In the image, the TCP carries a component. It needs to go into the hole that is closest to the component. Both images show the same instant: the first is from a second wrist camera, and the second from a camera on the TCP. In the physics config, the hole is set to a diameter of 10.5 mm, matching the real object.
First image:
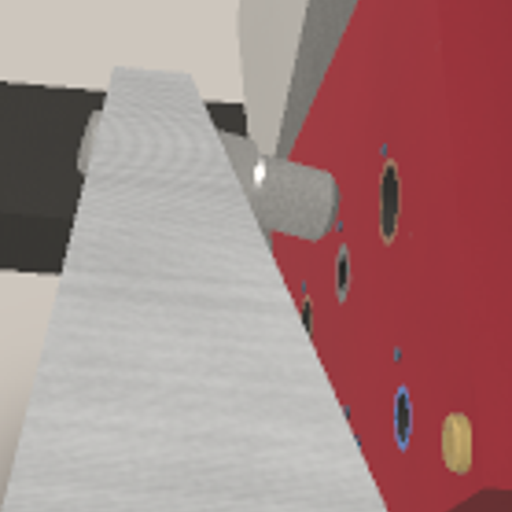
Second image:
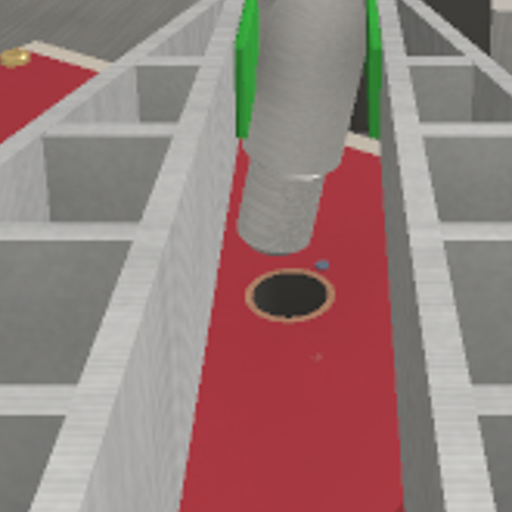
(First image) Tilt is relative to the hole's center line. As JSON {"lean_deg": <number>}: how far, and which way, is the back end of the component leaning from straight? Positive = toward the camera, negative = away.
{"lean_deg": 7}
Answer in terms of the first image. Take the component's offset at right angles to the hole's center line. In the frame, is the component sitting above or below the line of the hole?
Below
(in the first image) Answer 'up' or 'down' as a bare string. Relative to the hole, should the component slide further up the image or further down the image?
up
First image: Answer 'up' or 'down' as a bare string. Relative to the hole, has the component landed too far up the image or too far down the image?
down
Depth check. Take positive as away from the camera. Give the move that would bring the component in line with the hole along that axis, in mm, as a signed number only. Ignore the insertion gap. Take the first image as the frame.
-1
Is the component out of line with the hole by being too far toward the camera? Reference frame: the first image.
No
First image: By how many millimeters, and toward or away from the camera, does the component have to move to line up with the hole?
1 mm toward the camera.
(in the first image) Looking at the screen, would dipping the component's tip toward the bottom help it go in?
No
